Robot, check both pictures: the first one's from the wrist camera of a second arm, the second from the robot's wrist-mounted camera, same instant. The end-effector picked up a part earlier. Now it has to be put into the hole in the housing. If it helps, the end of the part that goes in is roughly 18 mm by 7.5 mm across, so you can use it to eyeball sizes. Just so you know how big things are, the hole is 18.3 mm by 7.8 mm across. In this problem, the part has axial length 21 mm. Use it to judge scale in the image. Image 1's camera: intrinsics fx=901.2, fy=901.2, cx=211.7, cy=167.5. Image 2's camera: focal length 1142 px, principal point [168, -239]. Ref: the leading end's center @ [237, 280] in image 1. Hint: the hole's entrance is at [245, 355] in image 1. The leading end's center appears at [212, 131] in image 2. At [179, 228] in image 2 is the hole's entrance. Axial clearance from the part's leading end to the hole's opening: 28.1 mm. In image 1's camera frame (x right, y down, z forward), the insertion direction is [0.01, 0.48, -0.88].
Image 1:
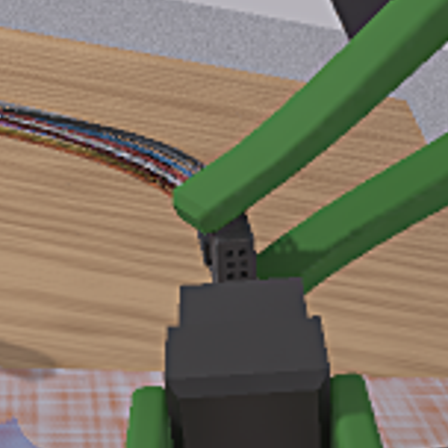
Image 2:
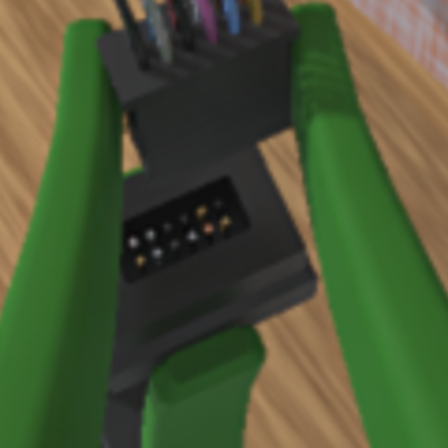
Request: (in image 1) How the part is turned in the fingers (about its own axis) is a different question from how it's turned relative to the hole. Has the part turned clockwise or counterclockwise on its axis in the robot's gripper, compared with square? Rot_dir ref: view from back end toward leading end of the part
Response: counterclockwise
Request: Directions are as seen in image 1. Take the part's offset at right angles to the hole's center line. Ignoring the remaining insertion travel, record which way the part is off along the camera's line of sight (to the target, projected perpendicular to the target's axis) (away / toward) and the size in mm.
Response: Away, 6 mm
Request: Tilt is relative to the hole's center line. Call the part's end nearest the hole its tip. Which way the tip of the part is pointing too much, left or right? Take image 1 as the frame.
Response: It points too much to the right.
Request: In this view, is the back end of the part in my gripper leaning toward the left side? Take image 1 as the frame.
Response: Yes
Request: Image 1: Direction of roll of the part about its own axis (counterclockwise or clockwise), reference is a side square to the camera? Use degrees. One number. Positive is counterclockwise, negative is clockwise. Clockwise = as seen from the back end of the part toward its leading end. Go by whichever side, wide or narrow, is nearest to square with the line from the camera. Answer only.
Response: 10
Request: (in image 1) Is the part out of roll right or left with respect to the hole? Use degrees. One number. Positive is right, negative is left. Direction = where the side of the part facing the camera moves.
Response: 0
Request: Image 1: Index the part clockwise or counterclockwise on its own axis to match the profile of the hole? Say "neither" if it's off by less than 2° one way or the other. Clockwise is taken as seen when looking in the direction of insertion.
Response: neither
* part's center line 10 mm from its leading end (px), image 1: [229, 251]
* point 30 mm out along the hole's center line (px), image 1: [238, 249]
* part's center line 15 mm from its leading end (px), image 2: [201, 65]
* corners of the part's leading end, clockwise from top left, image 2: [129, 135], [268, 74], [297, 127], [153, 192]
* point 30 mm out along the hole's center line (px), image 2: [166, 150]
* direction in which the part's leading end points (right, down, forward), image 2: [0.10, 0.70, 0.71]
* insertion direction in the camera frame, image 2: [0.06, 0.62, 0.79]
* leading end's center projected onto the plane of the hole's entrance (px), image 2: [217, 206]
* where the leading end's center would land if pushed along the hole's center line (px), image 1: [244, 383]
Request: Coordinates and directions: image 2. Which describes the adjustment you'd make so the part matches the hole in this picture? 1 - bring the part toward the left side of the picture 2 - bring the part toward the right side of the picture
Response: 1
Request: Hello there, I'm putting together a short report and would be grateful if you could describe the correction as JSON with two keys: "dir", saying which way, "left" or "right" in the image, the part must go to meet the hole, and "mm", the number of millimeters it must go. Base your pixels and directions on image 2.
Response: {"dir": "left", "mm": 5}
